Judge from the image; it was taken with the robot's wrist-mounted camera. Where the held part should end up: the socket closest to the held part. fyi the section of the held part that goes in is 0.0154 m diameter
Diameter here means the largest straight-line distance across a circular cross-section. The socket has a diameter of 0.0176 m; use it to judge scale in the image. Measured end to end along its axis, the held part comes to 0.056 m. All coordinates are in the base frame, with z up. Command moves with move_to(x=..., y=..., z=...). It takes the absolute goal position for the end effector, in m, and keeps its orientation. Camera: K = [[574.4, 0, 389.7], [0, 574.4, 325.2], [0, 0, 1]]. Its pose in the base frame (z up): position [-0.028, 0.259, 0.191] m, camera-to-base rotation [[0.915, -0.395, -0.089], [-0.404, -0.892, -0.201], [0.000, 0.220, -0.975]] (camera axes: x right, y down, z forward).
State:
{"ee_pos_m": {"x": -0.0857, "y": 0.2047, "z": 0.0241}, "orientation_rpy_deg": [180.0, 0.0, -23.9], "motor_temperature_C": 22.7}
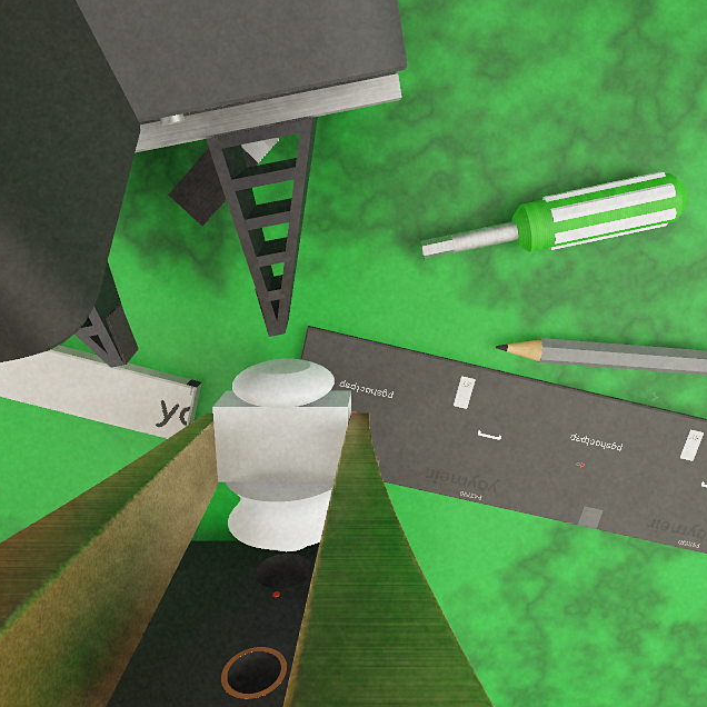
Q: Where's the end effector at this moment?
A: {"x": -0.0857, "y": 0.2047, "z": 0.0241}
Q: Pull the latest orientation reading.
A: [180.0, 0.0, -23.9]
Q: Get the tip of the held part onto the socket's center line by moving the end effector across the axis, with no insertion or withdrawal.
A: move_to(x=-0.0883, y=0.2058, z=0.0239)
